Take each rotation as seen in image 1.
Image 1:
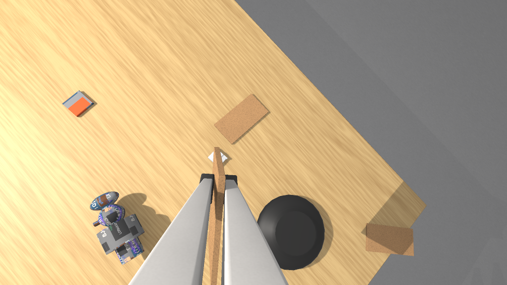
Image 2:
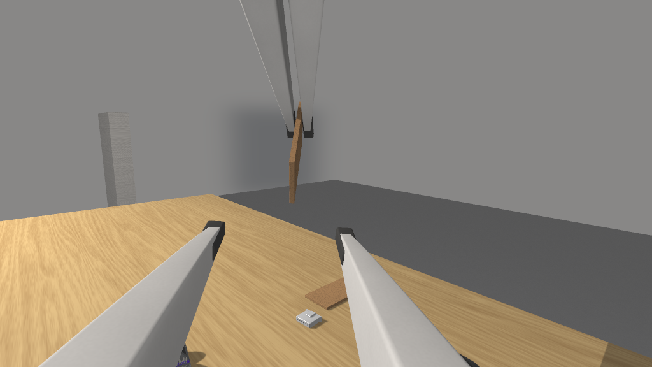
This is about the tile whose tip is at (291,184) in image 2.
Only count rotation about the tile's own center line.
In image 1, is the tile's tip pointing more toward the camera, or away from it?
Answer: Away
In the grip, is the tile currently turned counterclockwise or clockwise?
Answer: Counterclockwise
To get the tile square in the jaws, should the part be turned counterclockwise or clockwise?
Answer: Clockwise
